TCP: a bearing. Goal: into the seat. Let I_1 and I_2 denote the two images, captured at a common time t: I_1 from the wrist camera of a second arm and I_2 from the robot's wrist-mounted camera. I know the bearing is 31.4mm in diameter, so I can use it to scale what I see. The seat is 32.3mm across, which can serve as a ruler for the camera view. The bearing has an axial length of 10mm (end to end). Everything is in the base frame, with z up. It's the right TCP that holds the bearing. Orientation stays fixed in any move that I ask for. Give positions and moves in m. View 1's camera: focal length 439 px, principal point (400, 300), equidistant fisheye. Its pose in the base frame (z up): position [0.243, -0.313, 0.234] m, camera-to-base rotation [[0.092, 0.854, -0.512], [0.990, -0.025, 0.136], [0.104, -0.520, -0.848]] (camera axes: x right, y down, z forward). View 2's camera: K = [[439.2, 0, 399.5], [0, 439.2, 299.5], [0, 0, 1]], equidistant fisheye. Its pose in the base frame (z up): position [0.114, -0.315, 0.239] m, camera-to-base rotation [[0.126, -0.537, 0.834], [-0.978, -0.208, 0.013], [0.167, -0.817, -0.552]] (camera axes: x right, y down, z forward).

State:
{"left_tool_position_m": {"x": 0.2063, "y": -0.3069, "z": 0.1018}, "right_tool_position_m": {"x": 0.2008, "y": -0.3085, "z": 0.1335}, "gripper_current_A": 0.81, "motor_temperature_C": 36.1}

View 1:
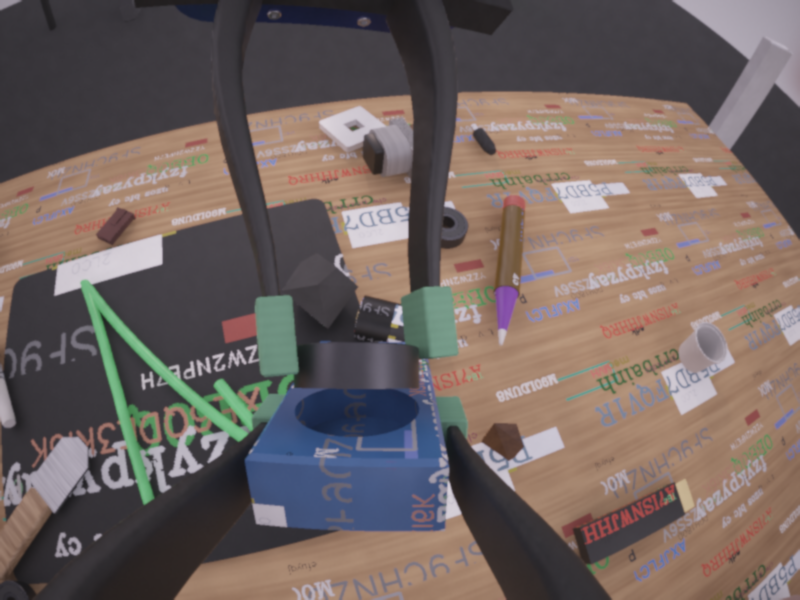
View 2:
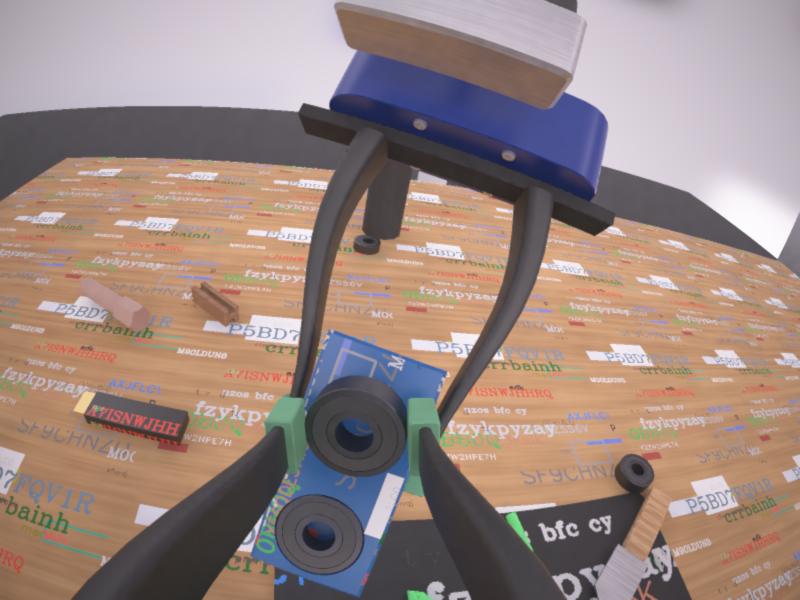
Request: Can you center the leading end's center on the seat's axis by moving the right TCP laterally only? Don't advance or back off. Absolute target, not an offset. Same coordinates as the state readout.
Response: {"x": 0.1994, "y": -0.3085, "z": 0.1319}
